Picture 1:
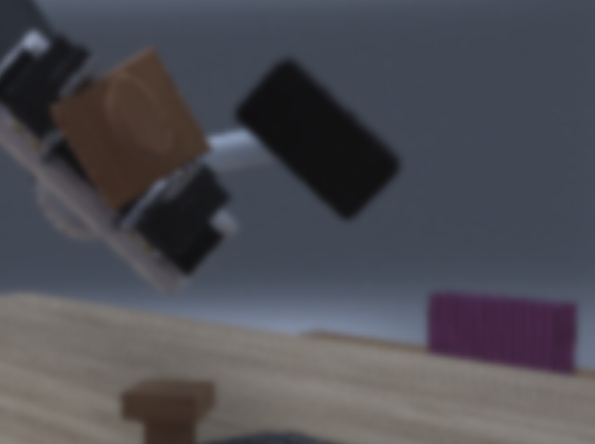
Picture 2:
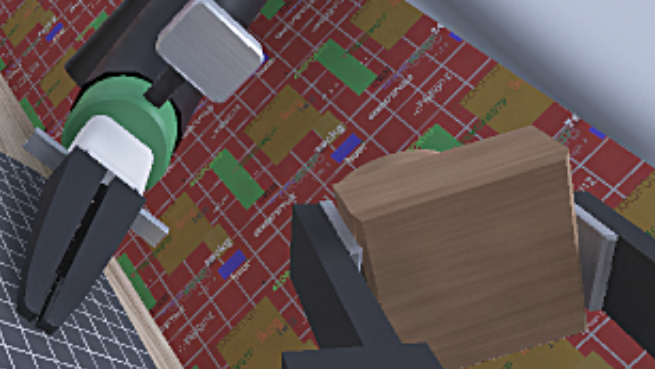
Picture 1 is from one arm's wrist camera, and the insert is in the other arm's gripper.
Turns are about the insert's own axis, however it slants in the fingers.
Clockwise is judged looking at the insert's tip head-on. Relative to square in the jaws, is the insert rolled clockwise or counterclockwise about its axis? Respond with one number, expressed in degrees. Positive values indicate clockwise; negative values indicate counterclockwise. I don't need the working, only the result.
16

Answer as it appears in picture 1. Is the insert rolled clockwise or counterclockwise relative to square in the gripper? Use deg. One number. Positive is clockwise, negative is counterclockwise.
16

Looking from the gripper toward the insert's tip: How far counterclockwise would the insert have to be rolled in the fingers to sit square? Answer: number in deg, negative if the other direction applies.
-16
